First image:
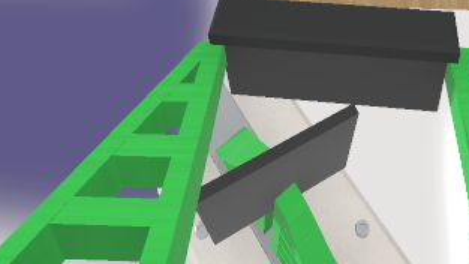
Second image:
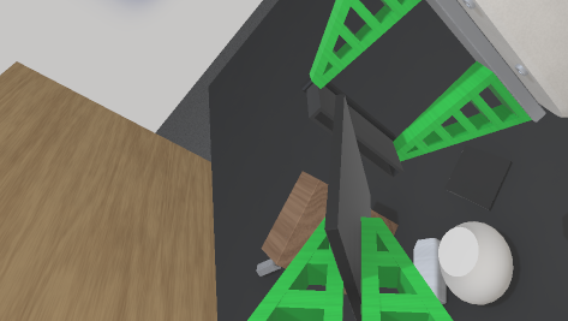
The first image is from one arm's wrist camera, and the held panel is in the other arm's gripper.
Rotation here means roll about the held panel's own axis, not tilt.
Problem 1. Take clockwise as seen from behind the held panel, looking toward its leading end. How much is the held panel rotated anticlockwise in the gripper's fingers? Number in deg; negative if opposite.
12
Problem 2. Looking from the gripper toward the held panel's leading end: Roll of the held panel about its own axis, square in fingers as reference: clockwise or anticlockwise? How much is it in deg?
12° anticlockwise
